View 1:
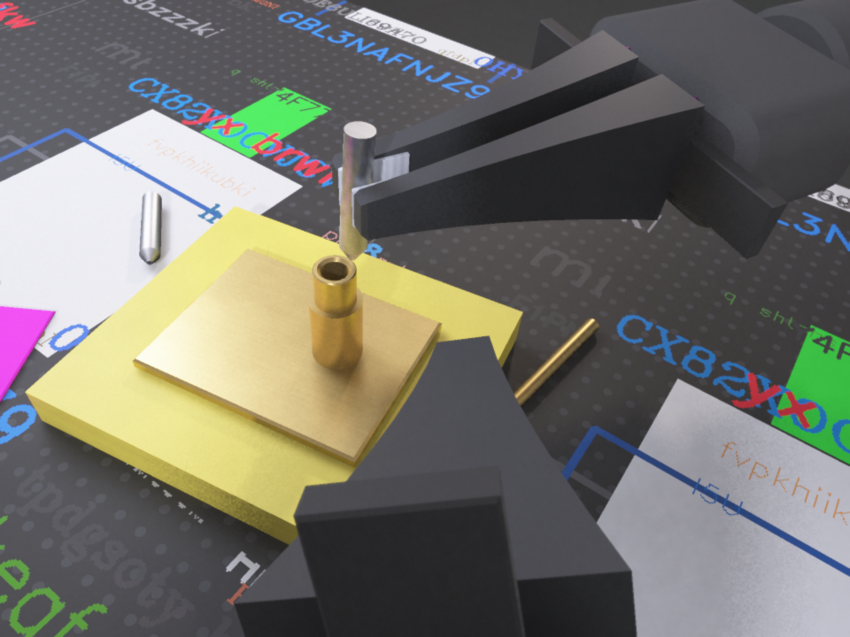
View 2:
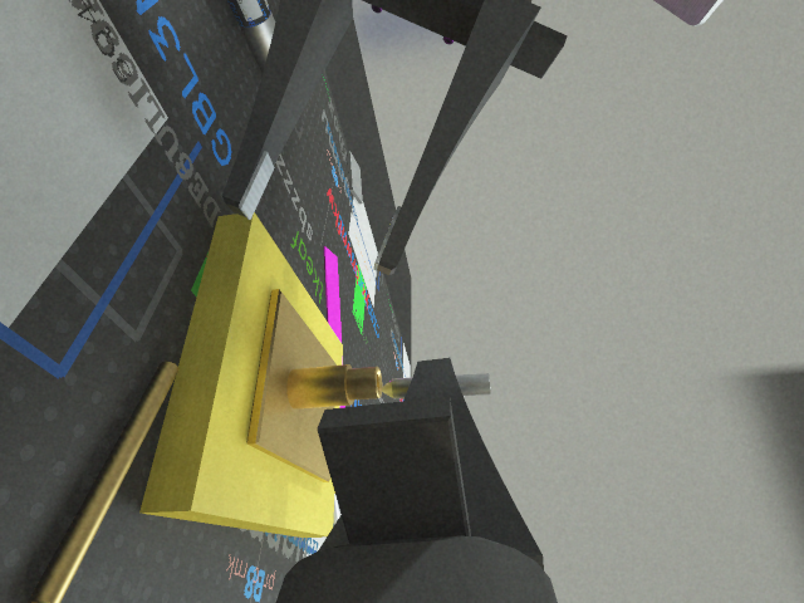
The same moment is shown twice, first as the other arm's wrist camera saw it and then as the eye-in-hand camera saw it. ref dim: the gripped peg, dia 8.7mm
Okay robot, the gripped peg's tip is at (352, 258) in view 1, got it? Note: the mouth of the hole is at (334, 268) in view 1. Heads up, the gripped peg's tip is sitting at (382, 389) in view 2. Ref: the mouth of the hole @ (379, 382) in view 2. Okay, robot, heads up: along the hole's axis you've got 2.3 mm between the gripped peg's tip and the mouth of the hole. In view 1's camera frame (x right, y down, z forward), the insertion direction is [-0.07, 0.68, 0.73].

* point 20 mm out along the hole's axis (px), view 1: (332, 219)
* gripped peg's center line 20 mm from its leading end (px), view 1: (355, 207)
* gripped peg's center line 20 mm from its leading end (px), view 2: (428, 387)
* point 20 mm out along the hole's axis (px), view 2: (423, 378)
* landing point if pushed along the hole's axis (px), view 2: (377, 389)
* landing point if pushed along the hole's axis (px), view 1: (352, 263)
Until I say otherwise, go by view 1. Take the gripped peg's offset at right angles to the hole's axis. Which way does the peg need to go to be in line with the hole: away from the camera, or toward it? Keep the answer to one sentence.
It needs to go toward the camera.
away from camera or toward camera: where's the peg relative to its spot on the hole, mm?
away from camera, 2.3 mm
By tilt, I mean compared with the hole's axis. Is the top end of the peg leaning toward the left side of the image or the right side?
Right side
